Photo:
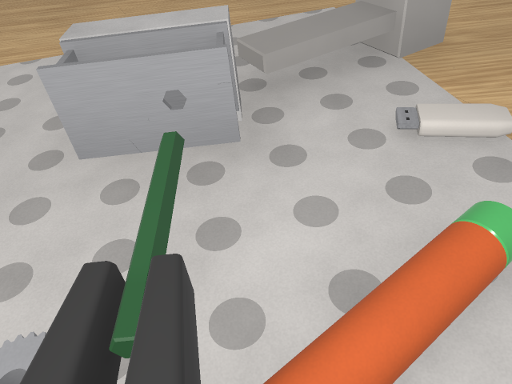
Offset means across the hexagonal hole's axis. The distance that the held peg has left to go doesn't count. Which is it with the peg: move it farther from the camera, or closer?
Move it farther from the camera, 1 mm.
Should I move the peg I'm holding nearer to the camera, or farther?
I should move it farther.
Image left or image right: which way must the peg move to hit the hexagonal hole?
Image left
